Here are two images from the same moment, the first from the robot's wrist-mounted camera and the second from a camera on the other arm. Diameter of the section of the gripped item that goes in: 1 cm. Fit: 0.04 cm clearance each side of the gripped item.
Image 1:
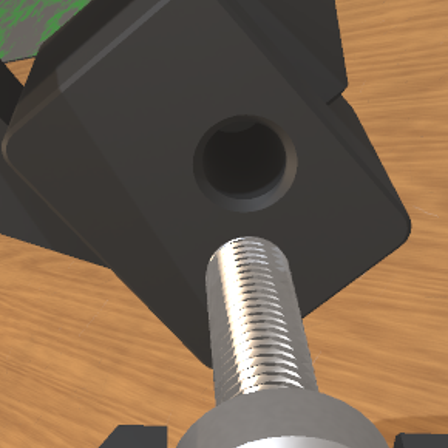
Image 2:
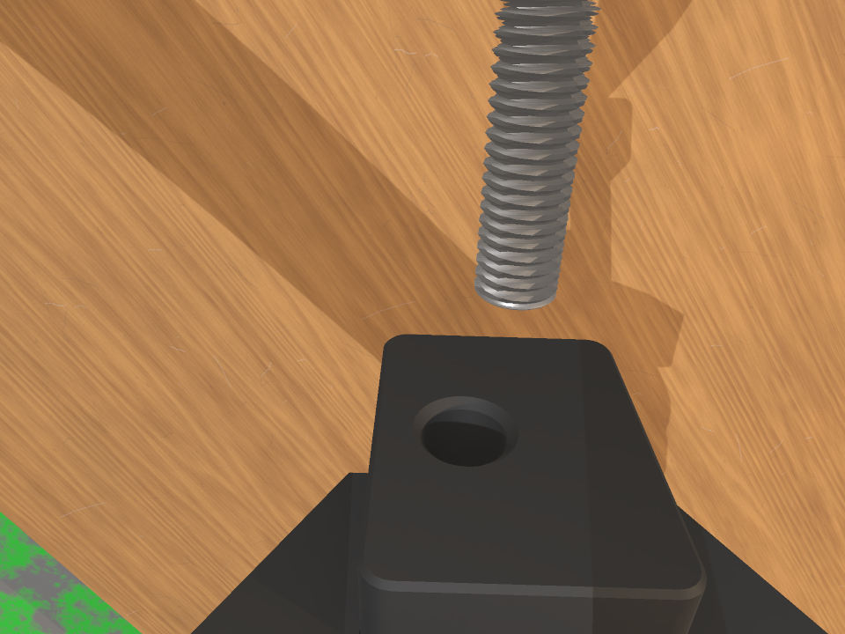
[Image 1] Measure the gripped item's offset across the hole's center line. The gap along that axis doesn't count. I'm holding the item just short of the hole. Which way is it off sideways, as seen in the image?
Left.
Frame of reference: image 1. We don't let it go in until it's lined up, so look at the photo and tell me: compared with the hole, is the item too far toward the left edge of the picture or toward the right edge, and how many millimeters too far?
Toward the left edge, 2.0 mm
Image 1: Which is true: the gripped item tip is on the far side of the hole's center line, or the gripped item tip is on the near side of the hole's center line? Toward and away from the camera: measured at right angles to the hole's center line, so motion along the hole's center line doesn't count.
far side
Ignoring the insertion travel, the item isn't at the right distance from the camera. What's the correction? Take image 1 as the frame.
Bring it closer to the camera.
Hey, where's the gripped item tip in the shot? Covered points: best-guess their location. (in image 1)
(247, 273)
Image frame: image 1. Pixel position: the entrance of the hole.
(245, 164)
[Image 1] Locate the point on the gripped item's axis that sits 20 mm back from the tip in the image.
(261, 363)
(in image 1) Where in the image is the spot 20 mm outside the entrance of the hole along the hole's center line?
(257, 228)
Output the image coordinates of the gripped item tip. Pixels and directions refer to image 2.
(514, 290)
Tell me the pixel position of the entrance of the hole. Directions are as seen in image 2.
(465, 428)
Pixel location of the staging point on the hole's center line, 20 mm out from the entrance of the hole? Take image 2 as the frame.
(476, 288)
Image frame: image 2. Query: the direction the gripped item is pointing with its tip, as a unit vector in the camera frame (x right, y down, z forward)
[-0.03, 0.86, 0.51]
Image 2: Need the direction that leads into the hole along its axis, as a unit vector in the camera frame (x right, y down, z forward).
[-0.03, 0.86, 0.51]
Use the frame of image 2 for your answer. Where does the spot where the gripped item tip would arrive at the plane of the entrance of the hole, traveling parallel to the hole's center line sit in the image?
(501, 406)
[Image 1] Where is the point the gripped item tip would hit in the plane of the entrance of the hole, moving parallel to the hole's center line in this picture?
(238, 213)
